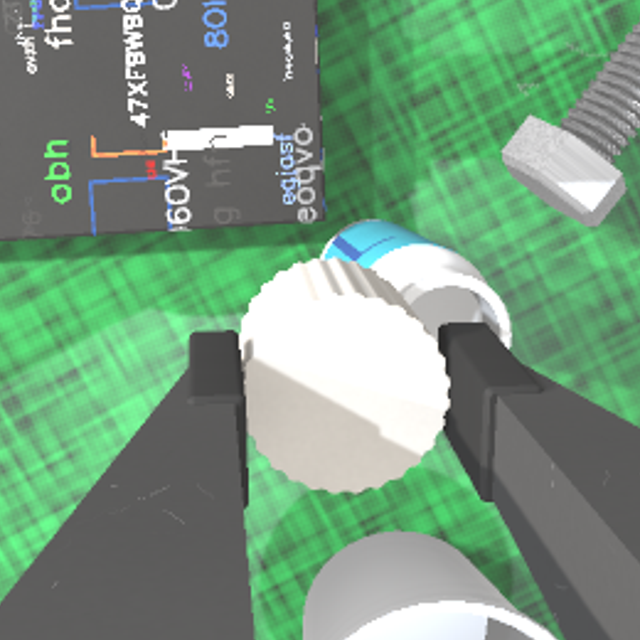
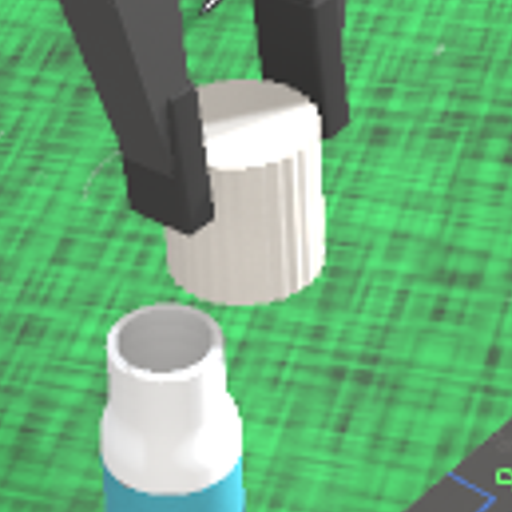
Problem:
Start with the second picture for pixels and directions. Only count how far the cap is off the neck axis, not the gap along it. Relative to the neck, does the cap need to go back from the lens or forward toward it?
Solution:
Forward toward the lens, 10.8 mm.
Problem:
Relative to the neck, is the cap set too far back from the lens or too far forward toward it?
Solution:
Too far back from the lens, 10.8 mm.
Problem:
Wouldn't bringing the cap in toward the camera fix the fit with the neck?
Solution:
Yes
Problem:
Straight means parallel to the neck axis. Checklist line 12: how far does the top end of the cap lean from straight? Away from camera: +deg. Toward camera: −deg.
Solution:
3°
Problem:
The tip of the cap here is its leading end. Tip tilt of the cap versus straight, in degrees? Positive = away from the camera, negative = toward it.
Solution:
-3°
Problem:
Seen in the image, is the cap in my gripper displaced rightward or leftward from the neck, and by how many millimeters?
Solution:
Rightward, 11.5 mm
